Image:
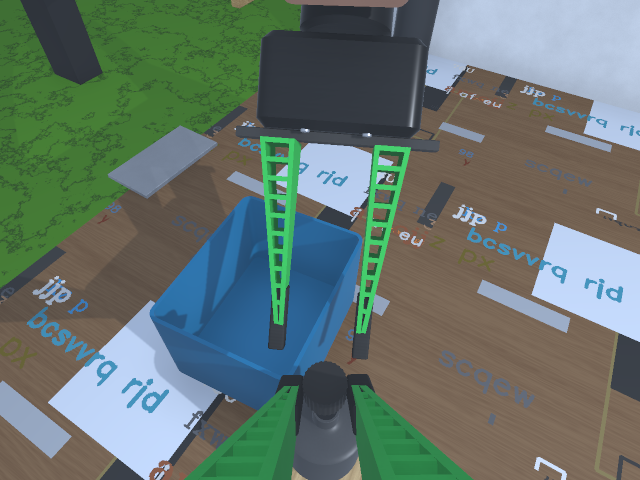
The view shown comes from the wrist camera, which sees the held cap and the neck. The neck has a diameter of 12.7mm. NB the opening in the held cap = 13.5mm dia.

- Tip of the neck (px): (326, 408)
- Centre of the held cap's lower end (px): (325, 393)
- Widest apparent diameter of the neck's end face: 28 px
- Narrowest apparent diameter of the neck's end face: 27 px
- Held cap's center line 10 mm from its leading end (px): (325, 384)
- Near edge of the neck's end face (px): (324, 422)
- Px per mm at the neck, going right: 2.2
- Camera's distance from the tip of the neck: 21.3 cm
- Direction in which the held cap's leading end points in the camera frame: [0.02, 0.65, 0.76]
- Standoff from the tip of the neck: 23 mm
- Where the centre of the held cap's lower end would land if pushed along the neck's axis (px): (323, 412)
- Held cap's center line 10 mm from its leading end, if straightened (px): (326, 384)

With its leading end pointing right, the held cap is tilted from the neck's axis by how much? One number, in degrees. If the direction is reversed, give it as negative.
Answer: 2

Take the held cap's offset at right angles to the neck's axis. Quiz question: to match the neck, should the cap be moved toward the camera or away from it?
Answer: Away from it

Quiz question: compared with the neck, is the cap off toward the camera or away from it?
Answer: Toward it

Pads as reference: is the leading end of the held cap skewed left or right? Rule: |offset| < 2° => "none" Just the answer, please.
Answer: none
